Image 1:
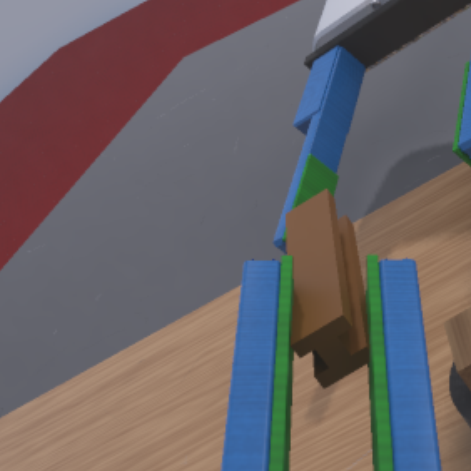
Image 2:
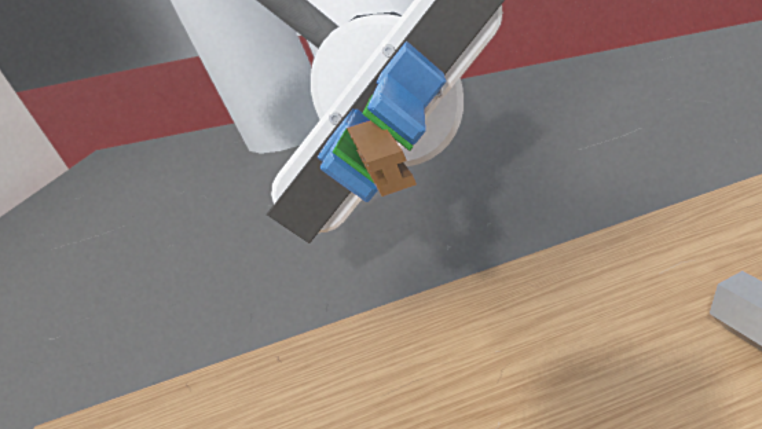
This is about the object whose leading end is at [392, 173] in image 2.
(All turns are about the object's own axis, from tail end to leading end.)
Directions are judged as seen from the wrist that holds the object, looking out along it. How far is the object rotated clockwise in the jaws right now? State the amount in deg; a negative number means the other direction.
-32
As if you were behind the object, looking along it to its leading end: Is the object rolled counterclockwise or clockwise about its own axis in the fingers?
Counterclockwise
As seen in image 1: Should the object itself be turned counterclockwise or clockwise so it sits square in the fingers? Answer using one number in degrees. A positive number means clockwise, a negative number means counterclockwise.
32
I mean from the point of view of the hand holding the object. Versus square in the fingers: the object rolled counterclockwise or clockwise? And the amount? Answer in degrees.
32° counterclockwise
